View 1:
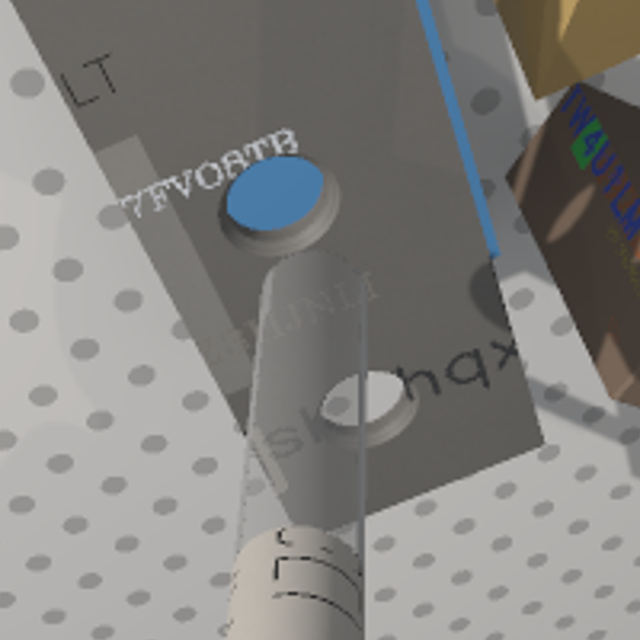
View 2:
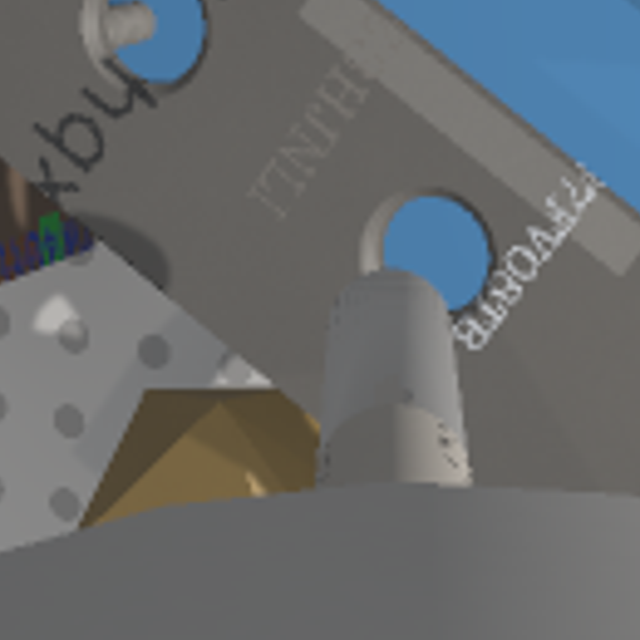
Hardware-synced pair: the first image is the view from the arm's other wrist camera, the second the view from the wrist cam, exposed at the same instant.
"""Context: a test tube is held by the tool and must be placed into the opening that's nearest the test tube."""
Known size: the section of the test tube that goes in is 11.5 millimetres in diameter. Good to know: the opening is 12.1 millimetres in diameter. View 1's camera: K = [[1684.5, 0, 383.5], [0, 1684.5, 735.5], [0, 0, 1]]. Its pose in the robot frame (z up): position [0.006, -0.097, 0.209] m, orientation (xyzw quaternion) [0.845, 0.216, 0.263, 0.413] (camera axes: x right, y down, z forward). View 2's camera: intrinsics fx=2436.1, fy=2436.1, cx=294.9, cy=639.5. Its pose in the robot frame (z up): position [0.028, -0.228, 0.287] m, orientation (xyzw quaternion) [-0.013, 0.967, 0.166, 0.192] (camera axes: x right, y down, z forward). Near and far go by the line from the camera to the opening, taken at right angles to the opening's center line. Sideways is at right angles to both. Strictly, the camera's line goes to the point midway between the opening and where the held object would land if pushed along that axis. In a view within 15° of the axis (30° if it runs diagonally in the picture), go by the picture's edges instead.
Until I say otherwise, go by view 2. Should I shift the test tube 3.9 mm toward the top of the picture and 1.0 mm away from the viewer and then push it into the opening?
No. Tilt the test tube's back end 11° toward the top of the picture and 17° away from the viewer, pivoting on its tip. Then make that move, and slide it straight in.
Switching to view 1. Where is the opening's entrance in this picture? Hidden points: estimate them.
[279, 206]
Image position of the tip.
[315, 294]
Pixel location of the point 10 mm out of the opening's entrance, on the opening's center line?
[300, 263]
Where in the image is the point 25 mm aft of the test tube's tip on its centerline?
[307, 423]
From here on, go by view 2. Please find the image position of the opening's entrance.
[428, 258]
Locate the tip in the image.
[389, 326]
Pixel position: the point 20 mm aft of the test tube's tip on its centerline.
[390, 380]
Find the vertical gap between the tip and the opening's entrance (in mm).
19.5 mm
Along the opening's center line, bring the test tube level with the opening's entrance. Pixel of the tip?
[454, 287]
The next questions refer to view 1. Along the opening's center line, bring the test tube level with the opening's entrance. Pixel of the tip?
[273, 179]
